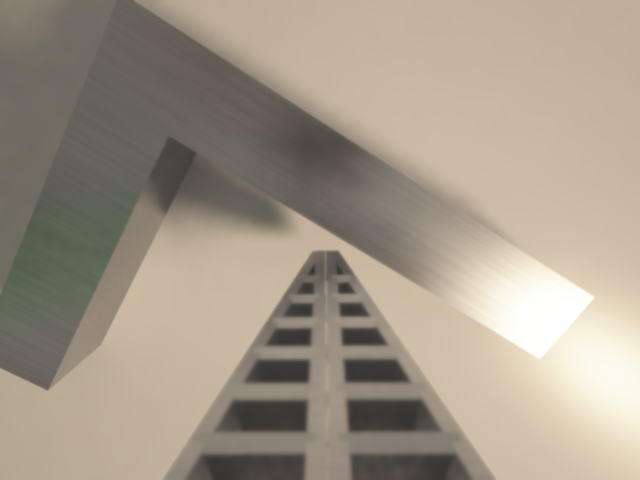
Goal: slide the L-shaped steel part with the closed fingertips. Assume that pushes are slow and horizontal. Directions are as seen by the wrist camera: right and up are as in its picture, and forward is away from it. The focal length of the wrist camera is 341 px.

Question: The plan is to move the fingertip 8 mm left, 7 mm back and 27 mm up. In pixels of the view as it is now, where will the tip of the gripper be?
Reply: [298, 170]

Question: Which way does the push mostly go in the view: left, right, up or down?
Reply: up

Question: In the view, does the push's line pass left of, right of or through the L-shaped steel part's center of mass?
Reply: Right of it

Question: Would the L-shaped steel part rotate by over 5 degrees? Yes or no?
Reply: Yes

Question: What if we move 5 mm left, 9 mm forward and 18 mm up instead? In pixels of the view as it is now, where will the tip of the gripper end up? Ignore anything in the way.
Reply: [310, 209]

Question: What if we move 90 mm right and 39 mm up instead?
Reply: [616, 135]

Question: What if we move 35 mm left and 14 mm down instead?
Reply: [213, 309]
